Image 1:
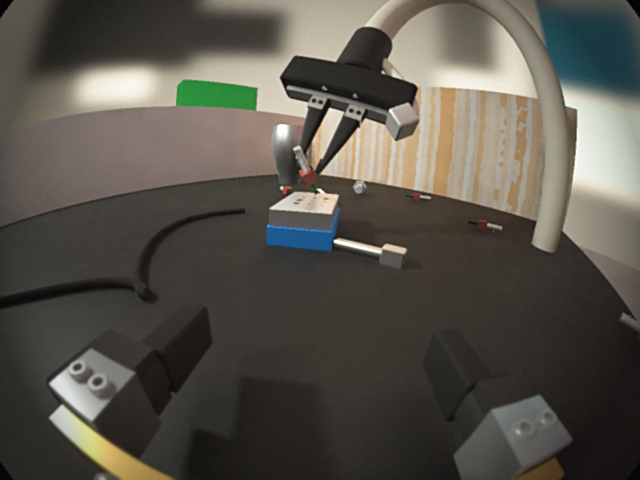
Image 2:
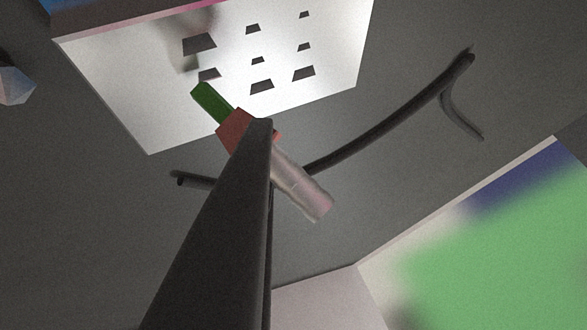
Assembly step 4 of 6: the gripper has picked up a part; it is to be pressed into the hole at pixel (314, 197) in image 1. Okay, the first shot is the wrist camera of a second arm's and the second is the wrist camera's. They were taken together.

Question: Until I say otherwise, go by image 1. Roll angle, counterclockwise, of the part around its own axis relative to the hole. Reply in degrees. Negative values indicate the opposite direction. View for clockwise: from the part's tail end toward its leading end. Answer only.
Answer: 20
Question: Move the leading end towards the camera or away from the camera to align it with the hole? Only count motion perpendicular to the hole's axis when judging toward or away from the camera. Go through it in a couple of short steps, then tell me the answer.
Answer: Image 1: leading end at (316, 193), hole at (314, 197)
Image 2: leading end at (197, 88), hole at (208, 75)
Let g be the gap along the axis, d the offset away from image 1's camera, and s the offset to the right in image 1
s ≈ 0.9 mm
In image 1 it looks 5.1 mm out along the axis: 0.98 g + 0.18 d = 5.1
In image 2 it looks -4.6 mm across the axis (right is positive): -0.99 d - 0.12 s = -4.6
Solving: g = 4.4 mm, d = 4.5 mm
Answer: Towards
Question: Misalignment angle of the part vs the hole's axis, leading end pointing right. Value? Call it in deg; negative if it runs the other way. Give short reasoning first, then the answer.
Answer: Leading end at (316, 193)
50 mm back along its center line: (298, 151)
If it were straight, that would be at (318, 145)
The difference has a component of 19.2 px left
At about 1.03 px/mm, that's 19.2 / 1.03 = 18.6 mm
Its tail end leans asin(18.6 / 50) = 22° that way, so its leading end points right
Answer: 22
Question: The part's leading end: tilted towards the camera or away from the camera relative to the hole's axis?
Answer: Away
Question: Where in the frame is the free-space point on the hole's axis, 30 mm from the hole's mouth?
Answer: (316, 168)
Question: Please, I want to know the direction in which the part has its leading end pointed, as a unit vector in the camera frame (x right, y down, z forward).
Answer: [0.32, 0.69, 0.65]
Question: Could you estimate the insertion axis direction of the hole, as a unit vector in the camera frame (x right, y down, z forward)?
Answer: [-0.05, 0.94, 0.35]
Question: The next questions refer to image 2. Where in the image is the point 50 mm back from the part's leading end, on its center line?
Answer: (316, 203)
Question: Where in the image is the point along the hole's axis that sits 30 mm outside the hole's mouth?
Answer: (236, 149)
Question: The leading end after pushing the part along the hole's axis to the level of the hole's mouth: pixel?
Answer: (193, 78)
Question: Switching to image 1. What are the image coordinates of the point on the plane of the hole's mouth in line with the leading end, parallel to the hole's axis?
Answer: (315, 197)
